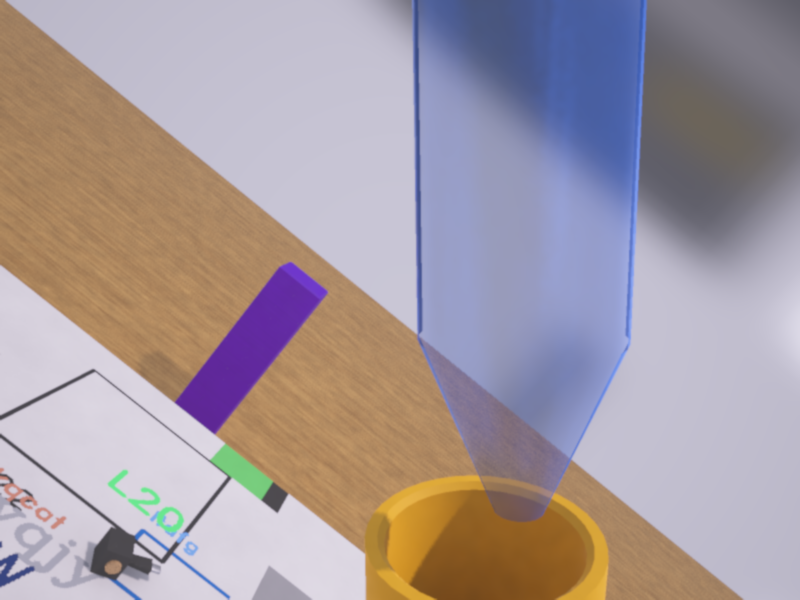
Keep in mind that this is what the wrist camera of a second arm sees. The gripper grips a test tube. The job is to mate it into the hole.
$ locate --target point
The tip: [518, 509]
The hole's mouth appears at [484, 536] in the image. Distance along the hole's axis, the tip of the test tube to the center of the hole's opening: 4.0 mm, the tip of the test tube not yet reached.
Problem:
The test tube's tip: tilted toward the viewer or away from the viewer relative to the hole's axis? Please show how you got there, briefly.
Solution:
Tip at [518, 509]
30 mm back along its center line: [523, 219]
If it were straight, that would be at [532, 221]
The difference has a component of 3.0 px away from the viewer
At about 1.61 px/mm, that's 3.0 / 1.61 = 1.9 mm
Its back end leans asin(1.9 / 30) = 4° that way, so its tip points toward the viewer
=> toward
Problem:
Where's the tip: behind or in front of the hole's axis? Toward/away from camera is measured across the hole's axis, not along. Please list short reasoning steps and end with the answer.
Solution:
Tip at [518, 509], hole at [484, 536]
Gap along the axis ≈ 4.0 mm
Pushed straight in, it lands at [517, 542]
Its miss has a component of 3.8 px toward the viewer
Scale that way ≈ 5.55 px/mm
Offset = 3.8 / 5.55 = 0.7 mm
=> in front
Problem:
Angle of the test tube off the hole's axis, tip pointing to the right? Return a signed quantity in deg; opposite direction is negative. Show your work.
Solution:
Tip at [518, 509]
30 mm back along its center line: [523, 219]
If it were straight, that would be at [532, 221]
The difference has a component of 9.6 px to the left
At about 10.82 px/mm, that's 9.6 / 10.82 = 0.9 mm
Its back end leans asin(0.9 / 30) = 2° that way, so its tip points to the right
=> 2
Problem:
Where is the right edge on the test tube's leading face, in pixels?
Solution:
[543, 510]
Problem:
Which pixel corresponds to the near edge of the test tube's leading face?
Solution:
[518, 521]
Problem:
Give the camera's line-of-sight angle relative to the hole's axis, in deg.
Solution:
56
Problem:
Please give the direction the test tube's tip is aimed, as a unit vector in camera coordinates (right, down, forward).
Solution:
[0.02, 0.98, 0.20]
